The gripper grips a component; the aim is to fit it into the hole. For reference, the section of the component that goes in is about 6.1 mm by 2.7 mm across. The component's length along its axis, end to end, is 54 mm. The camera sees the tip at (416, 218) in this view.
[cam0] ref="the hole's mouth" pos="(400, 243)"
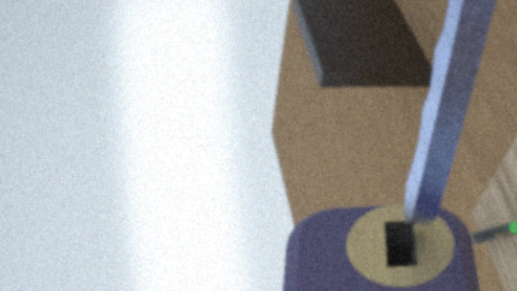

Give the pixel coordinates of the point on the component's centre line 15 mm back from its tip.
(443, 109)

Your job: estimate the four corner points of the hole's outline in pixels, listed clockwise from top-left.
(383, 221), (413, 220), (417, 266), (386, 267)

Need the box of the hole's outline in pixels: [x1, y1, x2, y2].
[383, 220, 417, 267]

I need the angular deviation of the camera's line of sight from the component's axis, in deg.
46

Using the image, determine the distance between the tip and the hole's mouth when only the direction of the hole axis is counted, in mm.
1.5

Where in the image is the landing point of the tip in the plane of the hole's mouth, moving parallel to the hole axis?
(415, 227)

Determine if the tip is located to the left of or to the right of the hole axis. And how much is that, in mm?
1.8 mm right

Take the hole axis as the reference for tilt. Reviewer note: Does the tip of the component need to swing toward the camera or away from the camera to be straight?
The tip needs to swing 2° away from the camera.

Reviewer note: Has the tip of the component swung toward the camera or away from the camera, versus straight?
The tip has swung 2° toward the camera.

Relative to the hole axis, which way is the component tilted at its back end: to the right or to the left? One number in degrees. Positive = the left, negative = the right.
-9

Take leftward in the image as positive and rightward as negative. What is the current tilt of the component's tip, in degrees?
9°

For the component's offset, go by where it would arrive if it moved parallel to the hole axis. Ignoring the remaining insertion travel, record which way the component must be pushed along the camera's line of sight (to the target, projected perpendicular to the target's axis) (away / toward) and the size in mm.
Toward, 2.4 mm

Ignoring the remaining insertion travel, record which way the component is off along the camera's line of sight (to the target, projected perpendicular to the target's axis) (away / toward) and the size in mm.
Away, 2.4 mm
